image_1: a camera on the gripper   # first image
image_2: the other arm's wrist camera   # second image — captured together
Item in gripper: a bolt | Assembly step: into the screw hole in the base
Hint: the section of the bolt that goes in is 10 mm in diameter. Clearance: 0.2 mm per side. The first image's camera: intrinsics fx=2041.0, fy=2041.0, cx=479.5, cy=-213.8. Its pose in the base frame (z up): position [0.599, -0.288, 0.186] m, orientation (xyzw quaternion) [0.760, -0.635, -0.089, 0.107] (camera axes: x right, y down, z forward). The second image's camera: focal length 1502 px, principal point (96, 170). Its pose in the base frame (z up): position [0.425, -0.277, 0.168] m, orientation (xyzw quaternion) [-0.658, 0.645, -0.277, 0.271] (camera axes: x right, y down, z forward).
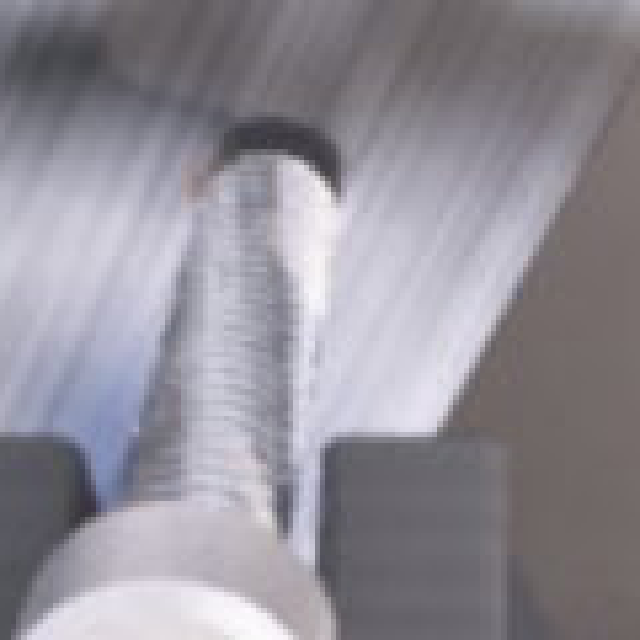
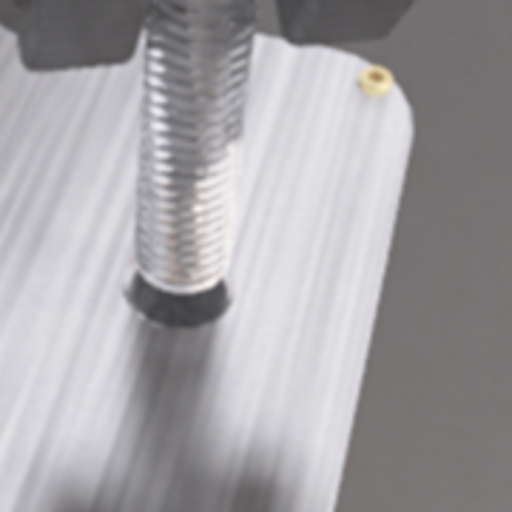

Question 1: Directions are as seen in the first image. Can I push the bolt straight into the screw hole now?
Yes. It's lined up and straight, so guide it straight in.
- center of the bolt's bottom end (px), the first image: (267, 215)
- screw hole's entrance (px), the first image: (272, 187)
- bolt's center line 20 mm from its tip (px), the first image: (235, 368)
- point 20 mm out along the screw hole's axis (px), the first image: (241, 333)
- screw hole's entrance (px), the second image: (178, 285)
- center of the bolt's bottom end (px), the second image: (181, 258)
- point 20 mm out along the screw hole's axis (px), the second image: (190, 144)
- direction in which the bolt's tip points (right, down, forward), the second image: [-0.02, 0.72, 0.69]
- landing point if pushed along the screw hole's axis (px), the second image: (179, 285)
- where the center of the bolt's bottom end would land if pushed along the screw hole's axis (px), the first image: (273, 187)
